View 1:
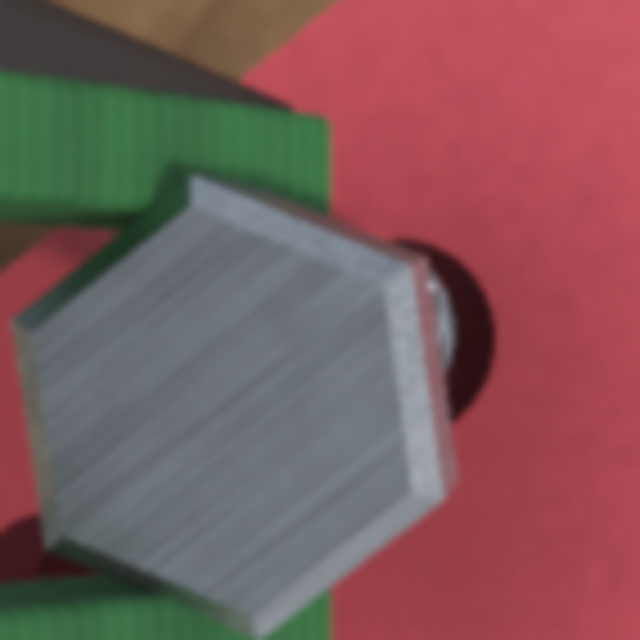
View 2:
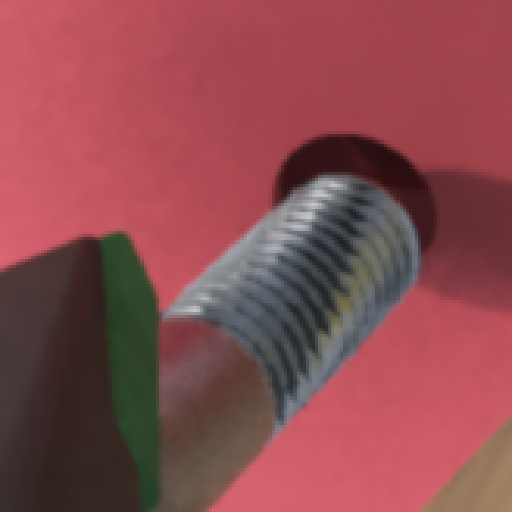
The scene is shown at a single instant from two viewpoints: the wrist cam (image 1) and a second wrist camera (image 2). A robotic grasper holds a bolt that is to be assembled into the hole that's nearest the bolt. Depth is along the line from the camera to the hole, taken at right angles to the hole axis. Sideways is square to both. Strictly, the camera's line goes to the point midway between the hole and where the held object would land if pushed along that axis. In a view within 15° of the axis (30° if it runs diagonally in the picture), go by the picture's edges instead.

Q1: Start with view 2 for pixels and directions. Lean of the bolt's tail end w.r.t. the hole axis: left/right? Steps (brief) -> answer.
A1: Leading end at (352, 241)
20 mm back along its center line: (232, 361)
If it were straight, that would be at (268, 382)
The difference has a component of 42.2 px left
At about 14.44 px/mm, that's 42.2 / 14.44 = 2.9 mm
Its tail end leans asin(2.9 / 20) = 8° that way, so its leading end points right
Answer: left
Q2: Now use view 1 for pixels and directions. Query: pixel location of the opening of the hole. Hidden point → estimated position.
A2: (395, 339)
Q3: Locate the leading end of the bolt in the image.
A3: (365, 328)
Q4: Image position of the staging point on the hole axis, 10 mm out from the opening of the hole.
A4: (360, 336)
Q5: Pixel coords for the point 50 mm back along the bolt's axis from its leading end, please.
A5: (222, 411)
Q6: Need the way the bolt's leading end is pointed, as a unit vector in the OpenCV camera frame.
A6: [0.10, -0.10, 0.99]
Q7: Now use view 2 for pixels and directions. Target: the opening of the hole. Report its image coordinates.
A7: (352, 211)
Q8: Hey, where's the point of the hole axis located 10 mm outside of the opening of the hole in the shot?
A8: (314, 274)
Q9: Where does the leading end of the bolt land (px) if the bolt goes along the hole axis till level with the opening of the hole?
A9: (368, 215)
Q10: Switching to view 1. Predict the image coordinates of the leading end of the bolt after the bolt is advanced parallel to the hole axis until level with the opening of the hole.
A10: (380, 329)
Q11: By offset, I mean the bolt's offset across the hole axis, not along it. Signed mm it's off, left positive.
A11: 1.1 mm
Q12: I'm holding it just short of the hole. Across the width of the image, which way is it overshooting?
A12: To the left.
